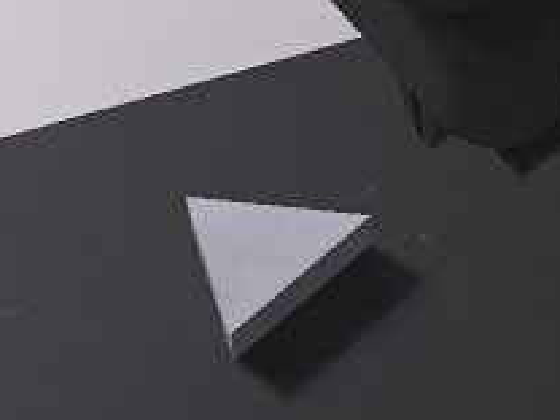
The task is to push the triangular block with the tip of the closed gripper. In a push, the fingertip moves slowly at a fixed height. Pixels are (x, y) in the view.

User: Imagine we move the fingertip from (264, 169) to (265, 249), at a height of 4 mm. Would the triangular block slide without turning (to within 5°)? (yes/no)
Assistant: yes
